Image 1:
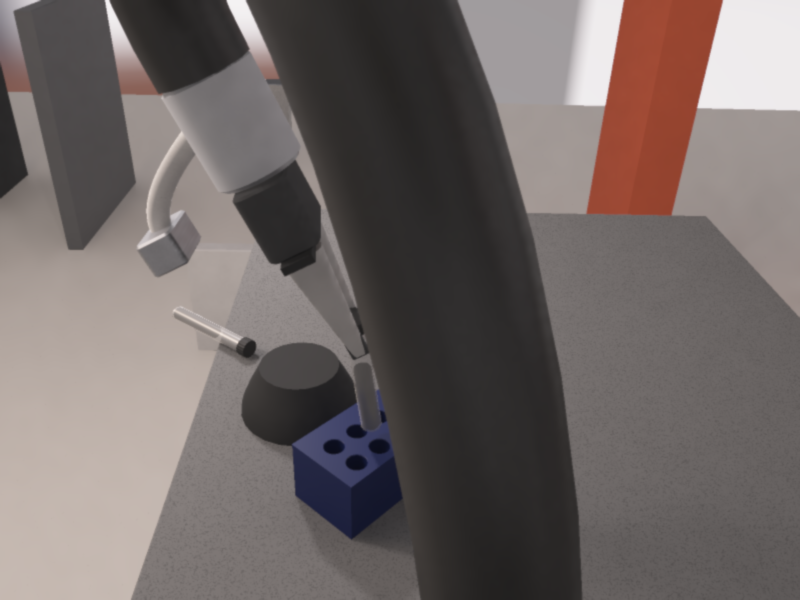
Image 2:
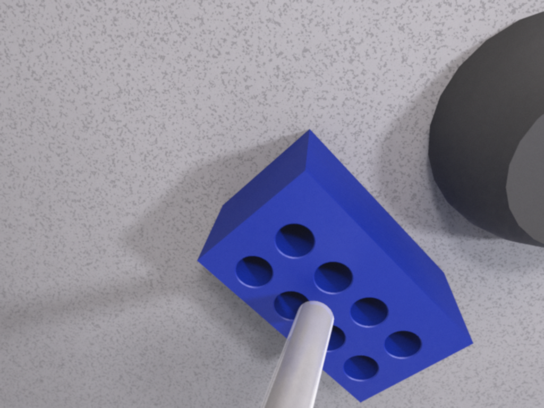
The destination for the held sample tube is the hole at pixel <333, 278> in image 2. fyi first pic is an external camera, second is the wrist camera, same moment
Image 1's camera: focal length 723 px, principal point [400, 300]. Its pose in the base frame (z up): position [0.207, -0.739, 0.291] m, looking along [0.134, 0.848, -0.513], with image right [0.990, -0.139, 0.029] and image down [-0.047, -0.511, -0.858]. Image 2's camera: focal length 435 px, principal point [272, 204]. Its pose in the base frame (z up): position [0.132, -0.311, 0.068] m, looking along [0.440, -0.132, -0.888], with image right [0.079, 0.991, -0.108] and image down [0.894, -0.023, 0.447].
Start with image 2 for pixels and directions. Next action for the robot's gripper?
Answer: Swing the held sample tube's rear end 9 degrees to the right and 7 degrees further from the camera, pivoting on its tip. Shift the held sample tube 7 mm to the right and 11 mm nearer to the camera. Then push it straight in.
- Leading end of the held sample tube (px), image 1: [371, 424]
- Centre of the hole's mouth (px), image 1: [357, 431]
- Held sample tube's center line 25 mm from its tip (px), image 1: [367, 403]
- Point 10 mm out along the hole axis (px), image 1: [356, 421]
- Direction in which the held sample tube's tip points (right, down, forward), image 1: [0.08, 0.76, 0.65]
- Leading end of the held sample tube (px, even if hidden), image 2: [315, 315]
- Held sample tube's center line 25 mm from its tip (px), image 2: [303, 353]
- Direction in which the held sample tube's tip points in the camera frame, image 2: [0.27, -0.33, 0.91]
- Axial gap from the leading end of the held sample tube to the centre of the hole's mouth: 12 mm
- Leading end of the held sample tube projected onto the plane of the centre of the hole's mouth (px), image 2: [316, 297]
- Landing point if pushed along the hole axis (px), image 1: [371, 436]
